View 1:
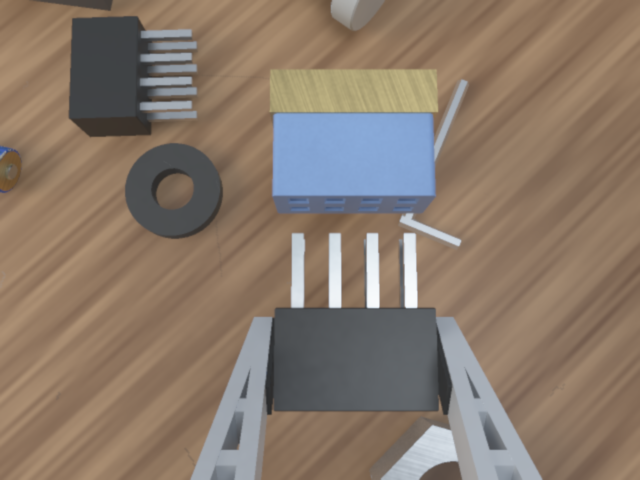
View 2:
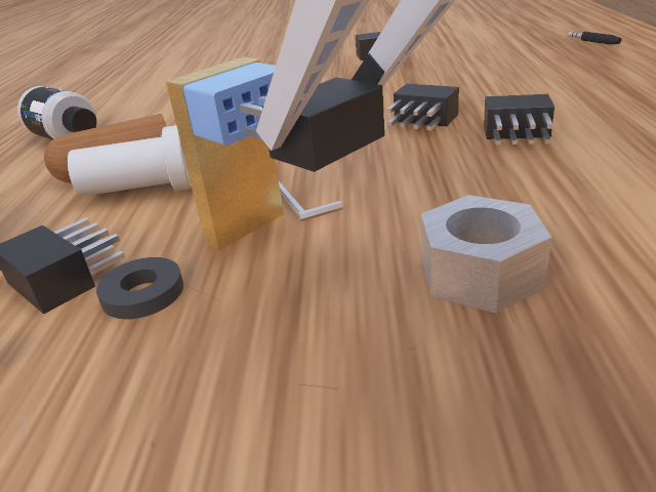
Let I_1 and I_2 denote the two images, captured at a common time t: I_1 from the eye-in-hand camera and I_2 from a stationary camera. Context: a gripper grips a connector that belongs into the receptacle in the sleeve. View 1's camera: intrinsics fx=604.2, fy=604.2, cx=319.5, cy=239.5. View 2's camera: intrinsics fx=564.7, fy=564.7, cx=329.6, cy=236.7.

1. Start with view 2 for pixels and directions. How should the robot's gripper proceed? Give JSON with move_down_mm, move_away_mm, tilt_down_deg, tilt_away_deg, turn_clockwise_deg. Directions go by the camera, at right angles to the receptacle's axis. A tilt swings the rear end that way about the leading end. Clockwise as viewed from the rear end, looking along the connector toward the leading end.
{"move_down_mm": 0.2, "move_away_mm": 0.1, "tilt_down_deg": 0, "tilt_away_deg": 0, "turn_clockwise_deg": 0}
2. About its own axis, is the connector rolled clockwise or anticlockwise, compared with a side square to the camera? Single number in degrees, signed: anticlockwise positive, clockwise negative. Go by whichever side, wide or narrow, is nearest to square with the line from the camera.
27
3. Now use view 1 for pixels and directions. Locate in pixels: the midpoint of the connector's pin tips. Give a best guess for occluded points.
[352, 237]
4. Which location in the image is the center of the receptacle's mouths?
[352, 205]
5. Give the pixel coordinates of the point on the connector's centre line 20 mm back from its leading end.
[353, 328]
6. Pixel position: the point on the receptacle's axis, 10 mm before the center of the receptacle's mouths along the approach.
[352, 248]
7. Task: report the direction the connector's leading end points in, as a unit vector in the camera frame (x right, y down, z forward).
[0.00, -0.99, 0.16]
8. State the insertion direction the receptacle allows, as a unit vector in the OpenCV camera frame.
[0.00, -0.99, 0.16]
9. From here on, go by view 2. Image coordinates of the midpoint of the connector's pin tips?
[271, 108]
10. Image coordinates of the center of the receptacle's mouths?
[258, 105]
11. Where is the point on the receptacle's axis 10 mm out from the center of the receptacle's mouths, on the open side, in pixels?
[276, 110]
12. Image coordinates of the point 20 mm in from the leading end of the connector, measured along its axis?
[312, 118]
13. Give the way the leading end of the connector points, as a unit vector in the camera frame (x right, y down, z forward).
[-0.72, -0.30, 0.63]
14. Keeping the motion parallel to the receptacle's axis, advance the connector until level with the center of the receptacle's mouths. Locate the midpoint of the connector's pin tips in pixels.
[258, 105]
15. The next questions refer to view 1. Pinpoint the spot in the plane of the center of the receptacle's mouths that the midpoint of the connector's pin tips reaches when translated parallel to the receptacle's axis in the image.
[352, 204]
